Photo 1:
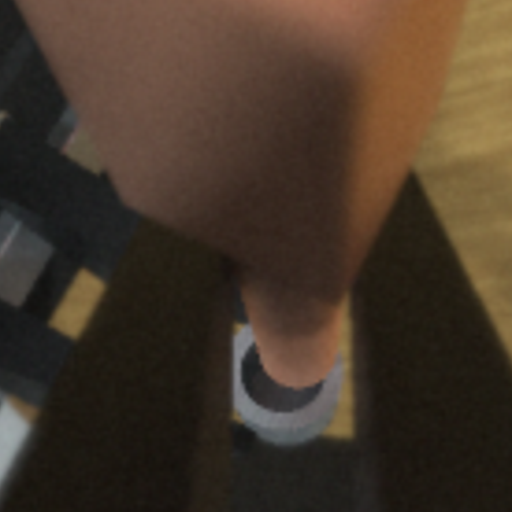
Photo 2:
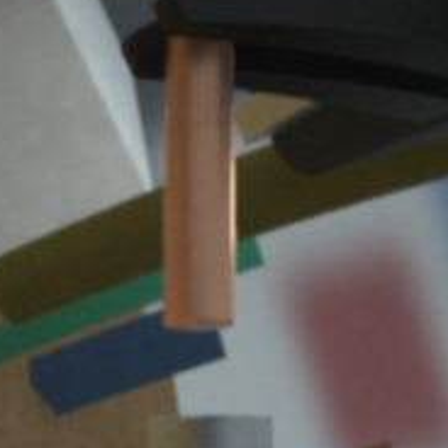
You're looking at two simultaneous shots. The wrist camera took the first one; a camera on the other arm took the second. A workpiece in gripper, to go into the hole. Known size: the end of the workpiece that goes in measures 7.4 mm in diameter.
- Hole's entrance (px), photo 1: (282, 371)
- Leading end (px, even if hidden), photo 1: (298, 351)
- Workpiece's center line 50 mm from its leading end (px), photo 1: (285, 176)
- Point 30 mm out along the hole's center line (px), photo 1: (273, 312)
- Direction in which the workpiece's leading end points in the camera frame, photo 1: [0.05, 0.44, 0.90]
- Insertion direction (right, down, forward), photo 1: [0.04, 0.44, 0.90]
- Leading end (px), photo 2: (199, 327)
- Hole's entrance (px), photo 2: (210, 417)
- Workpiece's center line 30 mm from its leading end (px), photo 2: (200, 71)
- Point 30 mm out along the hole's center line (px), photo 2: (210, 140)
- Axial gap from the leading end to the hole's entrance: 9 mm
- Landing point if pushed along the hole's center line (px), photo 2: (199, 416)
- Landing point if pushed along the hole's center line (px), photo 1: (299, 366)

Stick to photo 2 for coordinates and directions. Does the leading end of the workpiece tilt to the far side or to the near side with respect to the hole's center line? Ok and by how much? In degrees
0 degrees

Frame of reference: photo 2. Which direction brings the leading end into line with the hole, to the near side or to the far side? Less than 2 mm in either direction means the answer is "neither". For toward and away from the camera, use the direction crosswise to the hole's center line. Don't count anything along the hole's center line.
neither

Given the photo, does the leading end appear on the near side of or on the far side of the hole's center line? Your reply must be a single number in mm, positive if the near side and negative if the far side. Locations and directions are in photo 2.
-1

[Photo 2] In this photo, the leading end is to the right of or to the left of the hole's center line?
Left

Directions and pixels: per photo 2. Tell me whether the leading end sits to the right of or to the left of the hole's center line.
Left

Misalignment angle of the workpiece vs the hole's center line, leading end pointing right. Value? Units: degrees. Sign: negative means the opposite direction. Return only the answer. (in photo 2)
0
